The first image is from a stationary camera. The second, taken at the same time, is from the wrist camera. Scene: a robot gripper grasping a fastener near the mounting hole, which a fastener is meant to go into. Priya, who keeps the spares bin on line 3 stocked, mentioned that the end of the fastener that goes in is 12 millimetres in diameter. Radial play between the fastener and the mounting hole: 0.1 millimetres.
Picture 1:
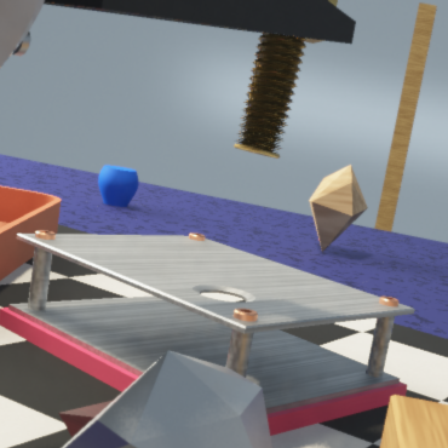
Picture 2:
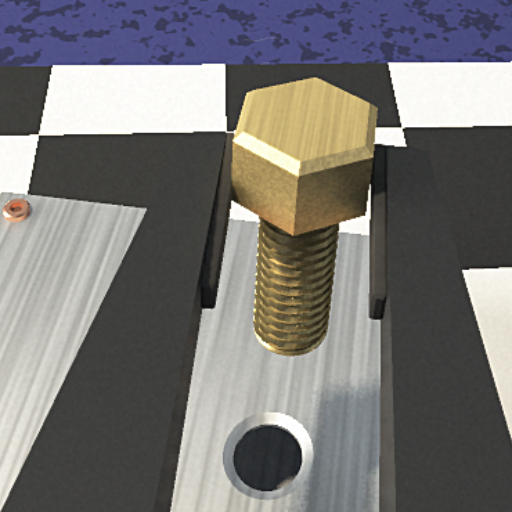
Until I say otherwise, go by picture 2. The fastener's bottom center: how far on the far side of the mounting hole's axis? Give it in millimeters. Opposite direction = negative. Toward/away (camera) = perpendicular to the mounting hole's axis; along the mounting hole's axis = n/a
1.0
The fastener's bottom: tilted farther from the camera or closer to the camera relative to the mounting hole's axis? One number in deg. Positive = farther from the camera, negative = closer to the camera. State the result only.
-6
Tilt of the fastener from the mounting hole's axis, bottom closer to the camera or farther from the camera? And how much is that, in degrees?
6° closer
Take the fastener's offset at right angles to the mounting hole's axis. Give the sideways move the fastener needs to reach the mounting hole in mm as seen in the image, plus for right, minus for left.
-2.0 mm
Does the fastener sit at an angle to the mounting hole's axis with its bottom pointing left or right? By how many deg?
0°
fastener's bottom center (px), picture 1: (256, 153)
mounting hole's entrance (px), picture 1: (224, 293)
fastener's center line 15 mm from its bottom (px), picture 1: (270, 92)
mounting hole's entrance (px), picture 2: (268, 454)
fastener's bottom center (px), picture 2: (290, 327)
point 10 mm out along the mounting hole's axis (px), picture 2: (270, 423)
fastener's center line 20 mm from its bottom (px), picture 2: (298, 233)
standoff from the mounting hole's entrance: 36.0 mm
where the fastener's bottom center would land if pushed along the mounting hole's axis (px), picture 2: (280, 449)
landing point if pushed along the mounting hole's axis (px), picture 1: (232, 295)
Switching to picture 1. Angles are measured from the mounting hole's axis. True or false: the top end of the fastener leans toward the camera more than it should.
False
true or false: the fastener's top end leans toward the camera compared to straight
false
